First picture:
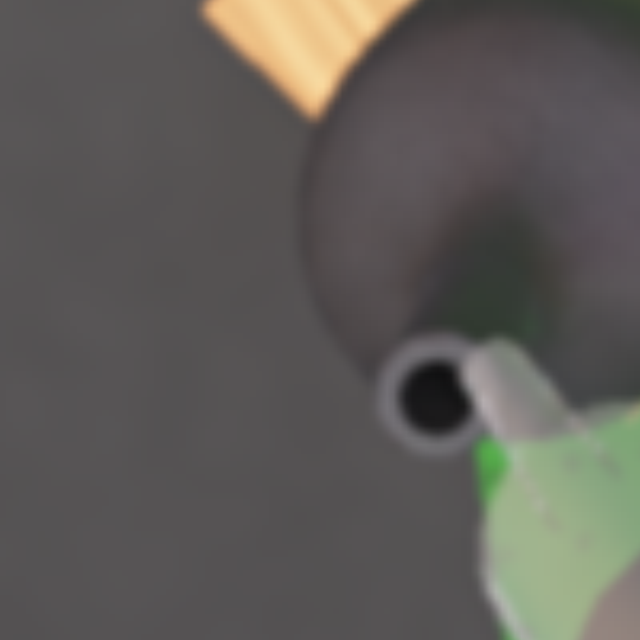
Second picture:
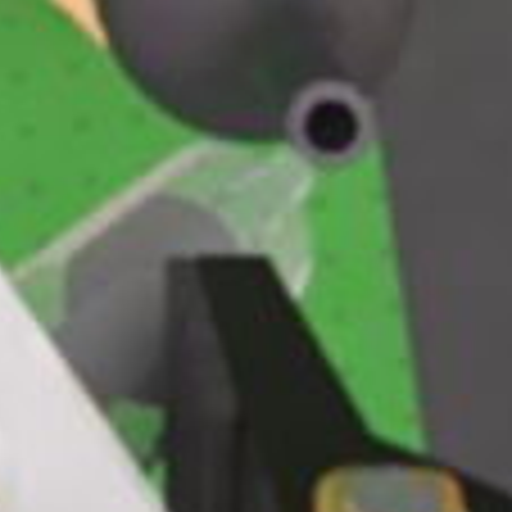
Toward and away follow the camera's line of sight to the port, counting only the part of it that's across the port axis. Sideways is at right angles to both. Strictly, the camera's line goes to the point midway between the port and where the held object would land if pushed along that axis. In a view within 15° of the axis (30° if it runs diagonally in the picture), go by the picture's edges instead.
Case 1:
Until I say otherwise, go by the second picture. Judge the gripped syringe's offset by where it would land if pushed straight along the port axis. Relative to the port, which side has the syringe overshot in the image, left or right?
Left
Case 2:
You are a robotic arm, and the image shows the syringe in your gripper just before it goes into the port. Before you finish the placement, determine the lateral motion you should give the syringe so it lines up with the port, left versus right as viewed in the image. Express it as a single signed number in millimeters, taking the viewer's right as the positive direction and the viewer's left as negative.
+5.3 mm
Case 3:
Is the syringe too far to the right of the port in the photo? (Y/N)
N
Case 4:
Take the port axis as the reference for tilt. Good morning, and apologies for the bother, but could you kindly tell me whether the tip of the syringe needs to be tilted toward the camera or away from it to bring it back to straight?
Toward
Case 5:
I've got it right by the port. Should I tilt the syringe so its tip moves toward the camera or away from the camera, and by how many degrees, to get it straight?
Tip toward the camera, 20°
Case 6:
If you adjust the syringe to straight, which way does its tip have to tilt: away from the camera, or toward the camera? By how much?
Toward the camera, 20 degrees
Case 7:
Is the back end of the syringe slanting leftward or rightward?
It slants leftward.
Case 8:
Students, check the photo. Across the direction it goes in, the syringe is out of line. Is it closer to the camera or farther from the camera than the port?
Farther
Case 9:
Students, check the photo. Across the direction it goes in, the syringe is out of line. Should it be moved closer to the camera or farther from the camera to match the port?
Closer
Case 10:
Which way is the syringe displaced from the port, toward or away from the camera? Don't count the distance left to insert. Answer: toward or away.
away
